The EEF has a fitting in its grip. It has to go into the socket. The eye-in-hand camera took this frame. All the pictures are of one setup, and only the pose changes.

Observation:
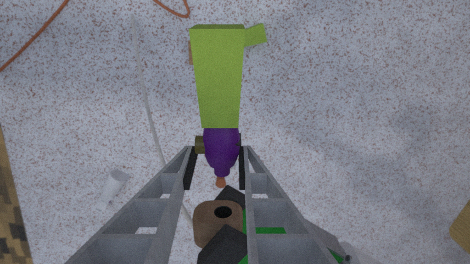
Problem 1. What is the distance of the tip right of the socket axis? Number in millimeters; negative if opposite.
0.0
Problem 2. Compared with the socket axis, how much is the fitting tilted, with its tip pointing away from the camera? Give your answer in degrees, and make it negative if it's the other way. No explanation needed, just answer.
0

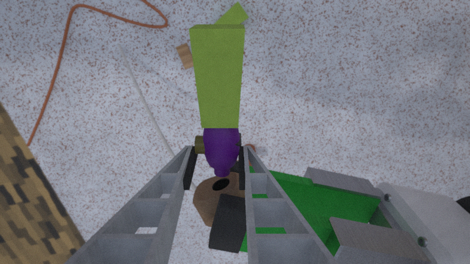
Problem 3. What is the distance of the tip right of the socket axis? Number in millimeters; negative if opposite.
3.1
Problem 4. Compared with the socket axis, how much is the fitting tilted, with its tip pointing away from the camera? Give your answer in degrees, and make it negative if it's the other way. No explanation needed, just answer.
7

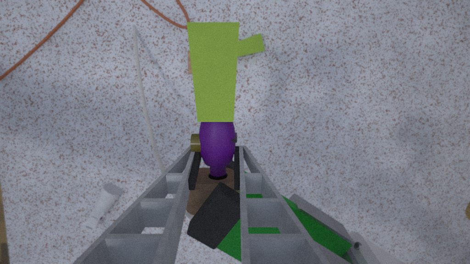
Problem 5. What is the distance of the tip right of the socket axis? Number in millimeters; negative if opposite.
0.0
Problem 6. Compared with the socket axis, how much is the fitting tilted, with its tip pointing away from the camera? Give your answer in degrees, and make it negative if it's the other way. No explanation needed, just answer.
0

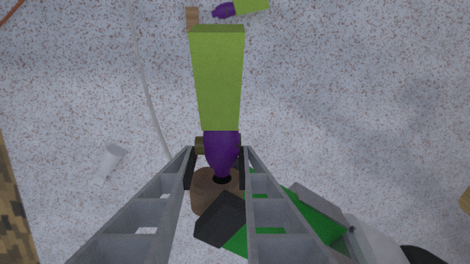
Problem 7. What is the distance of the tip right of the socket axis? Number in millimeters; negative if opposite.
0.1
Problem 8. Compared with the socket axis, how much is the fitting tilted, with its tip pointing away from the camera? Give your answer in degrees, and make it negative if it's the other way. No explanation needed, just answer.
-1

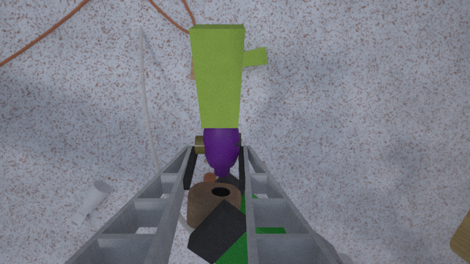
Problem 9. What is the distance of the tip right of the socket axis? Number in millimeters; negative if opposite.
-0.2
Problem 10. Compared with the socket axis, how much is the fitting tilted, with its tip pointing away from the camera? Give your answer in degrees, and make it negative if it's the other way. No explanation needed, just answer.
9

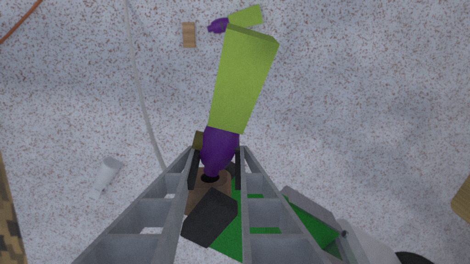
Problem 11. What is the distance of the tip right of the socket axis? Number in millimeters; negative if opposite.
0.5
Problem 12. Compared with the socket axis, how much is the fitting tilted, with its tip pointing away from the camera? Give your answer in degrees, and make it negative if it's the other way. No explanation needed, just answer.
3
